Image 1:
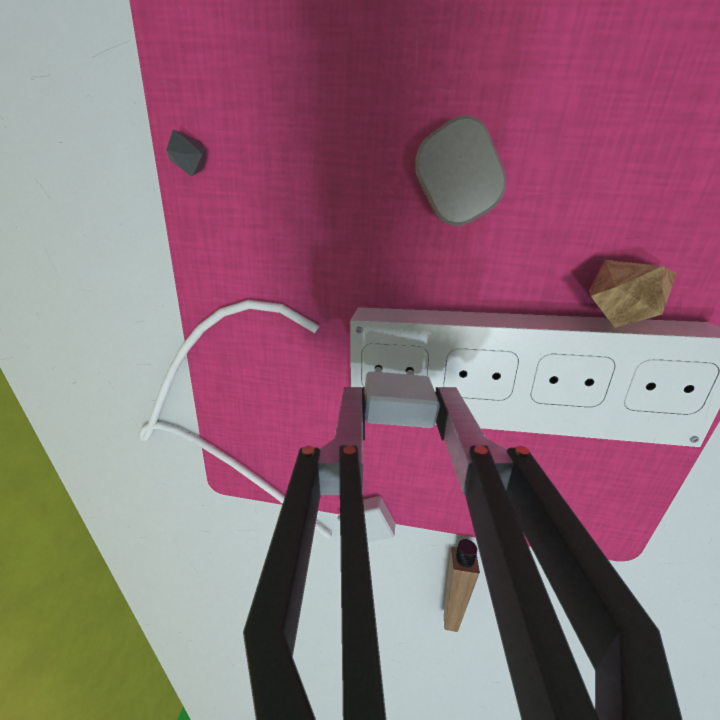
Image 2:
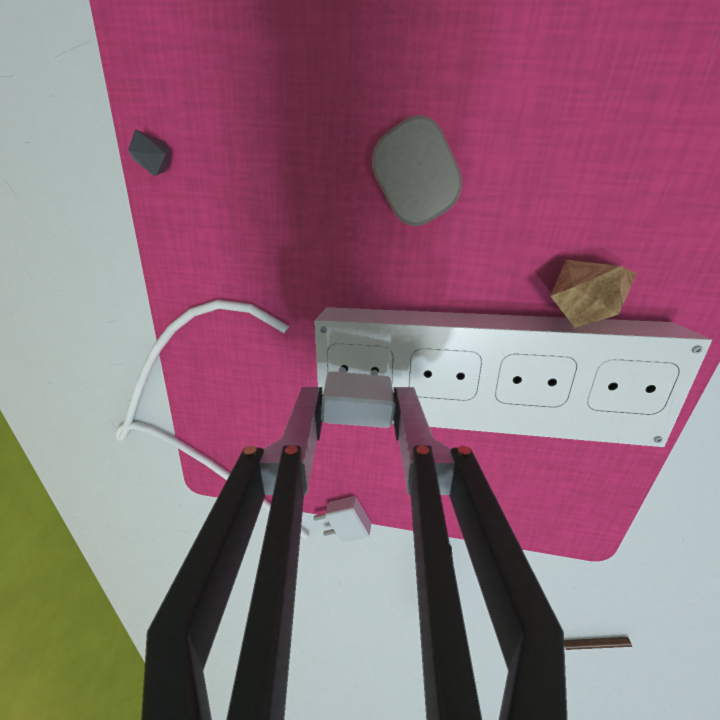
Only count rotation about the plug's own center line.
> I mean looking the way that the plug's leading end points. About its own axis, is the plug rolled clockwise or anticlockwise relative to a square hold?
clockwise

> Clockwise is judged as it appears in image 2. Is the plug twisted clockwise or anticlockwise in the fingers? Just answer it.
clockwise

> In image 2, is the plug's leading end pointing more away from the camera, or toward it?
away

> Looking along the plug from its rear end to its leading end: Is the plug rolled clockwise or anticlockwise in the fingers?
clockwise
